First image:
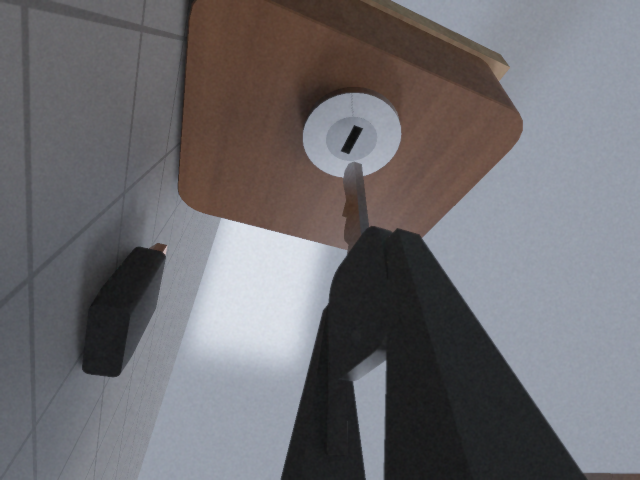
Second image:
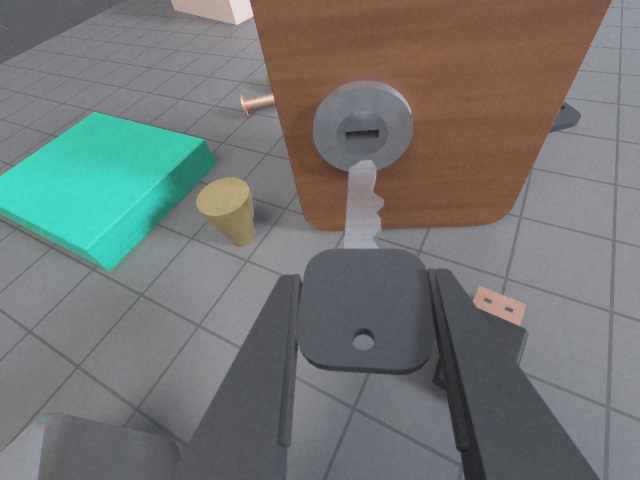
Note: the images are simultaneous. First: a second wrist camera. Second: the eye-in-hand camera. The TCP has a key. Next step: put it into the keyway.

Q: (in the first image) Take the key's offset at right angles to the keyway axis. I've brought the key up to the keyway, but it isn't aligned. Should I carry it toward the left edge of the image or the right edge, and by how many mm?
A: The right edge, 1 mm
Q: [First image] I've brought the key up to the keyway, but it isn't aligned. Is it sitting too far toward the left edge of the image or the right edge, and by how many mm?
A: The left edge, 1 mm
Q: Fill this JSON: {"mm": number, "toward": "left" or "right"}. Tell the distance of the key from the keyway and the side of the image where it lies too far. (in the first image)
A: {"mm": 1, "toward": "left"}
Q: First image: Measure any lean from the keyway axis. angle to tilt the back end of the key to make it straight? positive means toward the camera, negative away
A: -2°
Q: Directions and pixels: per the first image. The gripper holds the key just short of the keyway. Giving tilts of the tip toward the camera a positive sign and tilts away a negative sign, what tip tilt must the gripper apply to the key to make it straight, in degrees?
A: +2°
